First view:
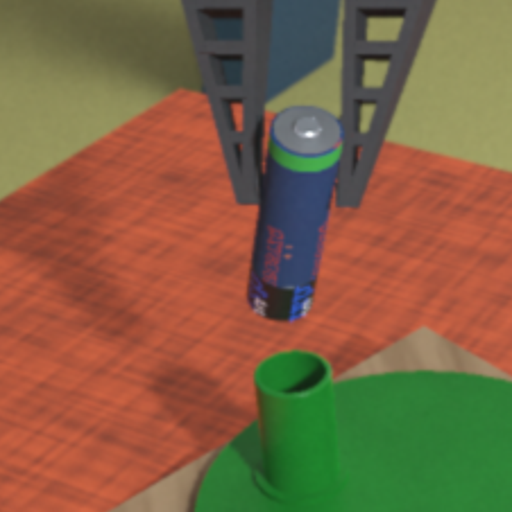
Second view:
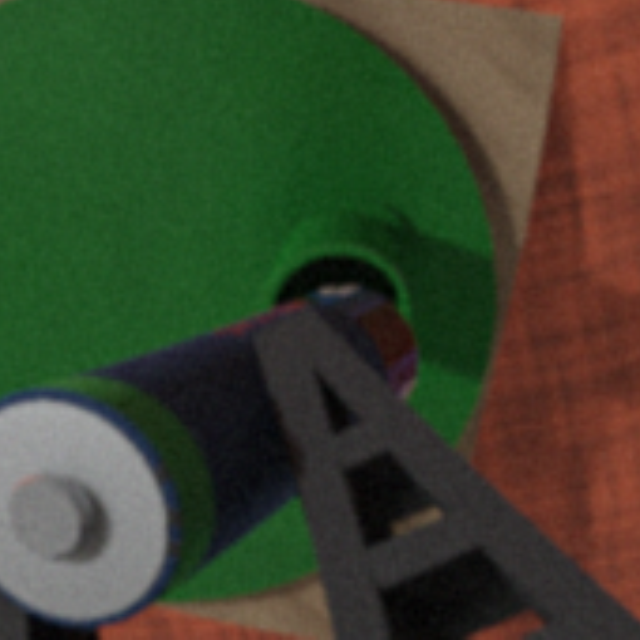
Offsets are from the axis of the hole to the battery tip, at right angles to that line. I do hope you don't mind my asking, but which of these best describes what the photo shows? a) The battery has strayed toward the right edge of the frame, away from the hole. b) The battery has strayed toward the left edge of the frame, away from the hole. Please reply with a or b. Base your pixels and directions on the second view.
a
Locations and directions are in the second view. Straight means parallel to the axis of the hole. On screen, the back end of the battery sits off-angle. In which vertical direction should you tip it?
Down
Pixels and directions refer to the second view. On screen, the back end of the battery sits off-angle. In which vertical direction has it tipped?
Up
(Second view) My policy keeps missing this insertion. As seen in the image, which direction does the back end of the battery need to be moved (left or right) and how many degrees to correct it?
Right, 16.9 degrees
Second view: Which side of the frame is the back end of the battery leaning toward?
Left
